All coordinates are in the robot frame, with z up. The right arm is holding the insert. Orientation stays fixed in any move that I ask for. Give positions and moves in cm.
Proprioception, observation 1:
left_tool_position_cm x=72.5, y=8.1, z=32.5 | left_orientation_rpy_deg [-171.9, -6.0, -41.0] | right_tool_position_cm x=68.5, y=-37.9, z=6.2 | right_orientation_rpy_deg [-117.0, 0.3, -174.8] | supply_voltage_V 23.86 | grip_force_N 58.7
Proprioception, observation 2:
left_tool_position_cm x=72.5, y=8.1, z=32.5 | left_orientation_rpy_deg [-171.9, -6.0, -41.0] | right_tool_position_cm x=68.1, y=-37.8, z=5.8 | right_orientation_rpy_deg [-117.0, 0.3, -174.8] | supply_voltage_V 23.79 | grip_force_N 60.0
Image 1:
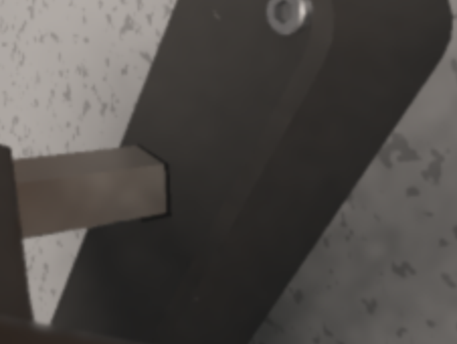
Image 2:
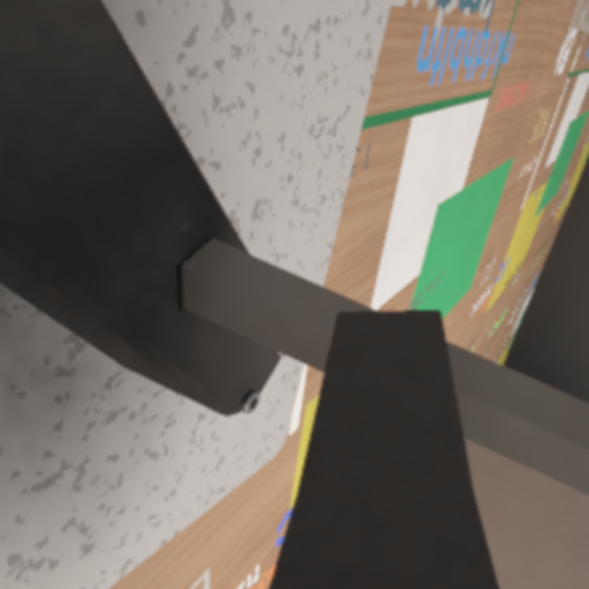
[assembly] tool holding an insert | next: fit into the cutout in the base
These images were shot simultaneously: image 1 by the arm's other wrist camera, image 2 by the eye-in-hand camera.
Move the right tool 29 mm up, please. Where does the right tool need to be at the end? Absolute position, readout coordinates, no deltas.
x=68.1, y=-37.8, z=8.7
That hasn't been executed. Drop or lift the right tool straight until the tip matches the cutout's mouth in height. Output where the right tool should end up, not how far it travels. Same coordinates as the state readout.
x=68.1, y=-37.8, z=5.8
